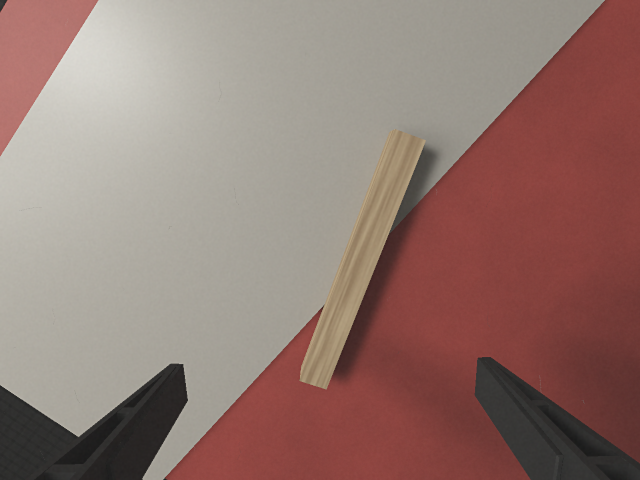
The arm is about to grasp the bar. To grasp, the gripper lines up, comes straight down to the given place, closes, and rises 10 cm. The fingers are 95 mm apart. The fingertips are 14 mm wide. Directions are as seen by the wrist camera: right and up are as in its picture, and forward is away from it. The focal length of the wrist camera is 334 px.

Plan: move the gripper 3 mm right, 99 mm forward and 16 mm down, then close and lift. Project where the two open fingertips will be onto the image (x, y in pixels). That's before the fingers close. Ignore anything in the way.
[254, 341] and [407, 338]

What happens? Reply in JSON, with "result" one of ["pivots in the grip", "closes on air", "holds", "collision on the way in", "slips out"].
{"result": "holds"}

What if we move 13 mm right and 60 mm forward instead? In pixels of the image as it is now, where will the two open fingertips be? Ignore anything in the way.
[259, 332] and [447, 328]

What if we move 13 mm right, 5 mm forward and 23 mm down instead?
[229, 442] and [506, 438]

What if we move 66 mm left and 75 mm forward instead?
[120, 324] and [291, 320]

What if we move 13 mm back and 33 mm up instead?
[168, 286] and [496, 278]
